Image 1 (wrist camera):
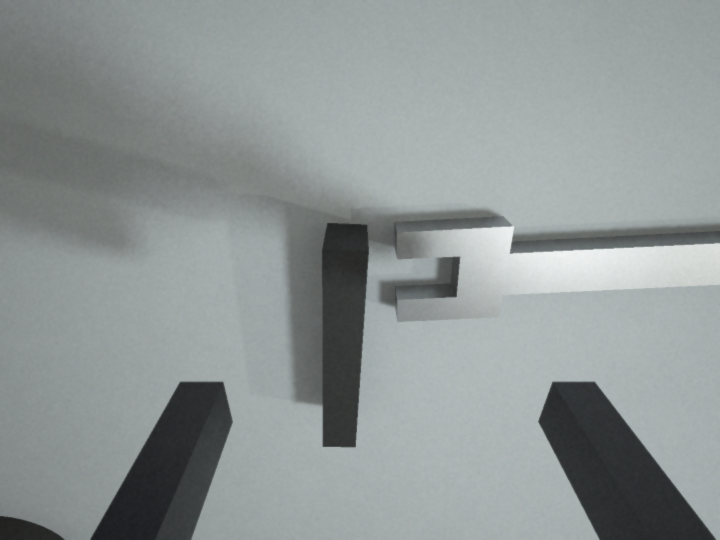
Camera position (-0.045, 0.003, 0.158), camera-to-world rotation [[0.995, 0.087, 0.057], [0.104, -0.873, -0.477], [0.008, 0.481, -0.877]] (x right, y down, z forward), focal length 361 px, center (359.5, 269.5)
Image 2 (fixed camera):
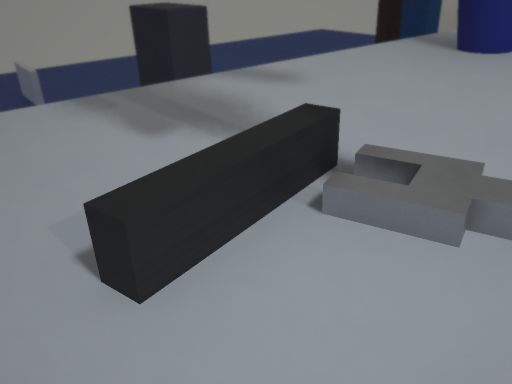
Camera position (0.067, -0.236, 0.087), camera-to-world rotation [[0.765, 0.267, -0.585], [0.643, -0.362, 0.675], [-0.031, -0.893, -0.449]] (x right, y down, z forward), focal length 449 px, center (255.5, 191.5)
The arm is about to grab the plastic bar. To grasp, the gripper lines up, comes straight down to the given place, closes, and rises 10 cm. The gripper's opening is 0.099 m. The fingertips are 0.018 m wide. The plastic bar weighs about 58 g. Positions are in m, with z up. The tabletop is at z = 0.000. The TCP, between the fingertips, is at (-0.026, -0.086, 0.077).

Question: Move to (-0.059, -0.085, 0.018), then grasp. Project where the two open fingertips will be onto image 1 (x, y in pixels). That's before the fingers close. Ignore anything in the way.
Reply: (197, 287) and (416, 288)

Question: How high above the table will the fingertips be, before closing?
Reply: 0.018 m

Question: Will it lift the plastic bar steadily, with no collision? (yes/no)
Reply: yes
